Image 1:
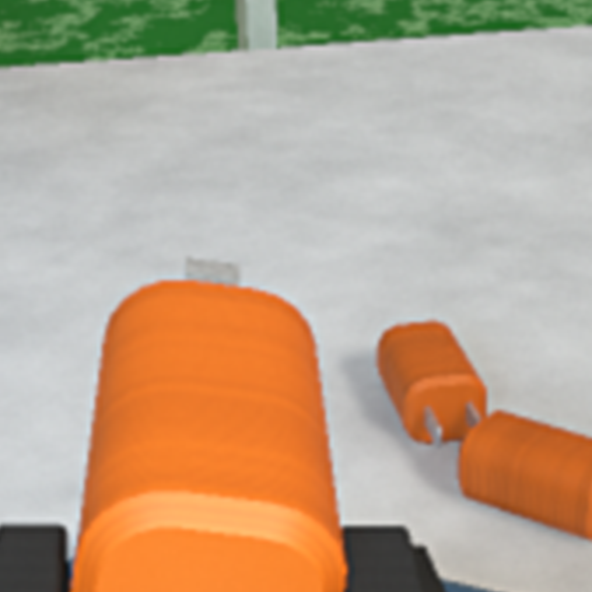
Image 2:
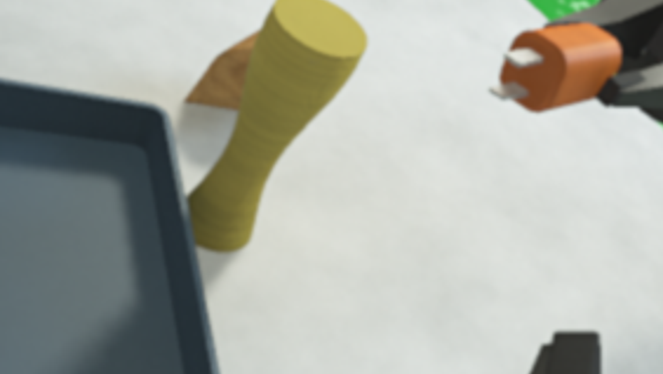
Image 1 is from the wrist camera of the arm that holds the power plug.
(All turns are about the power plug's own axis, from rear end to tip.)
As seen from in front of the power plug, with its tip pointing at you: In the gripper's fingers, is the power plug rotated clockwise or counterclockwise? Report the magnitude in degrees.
Counterclockwise, 8°
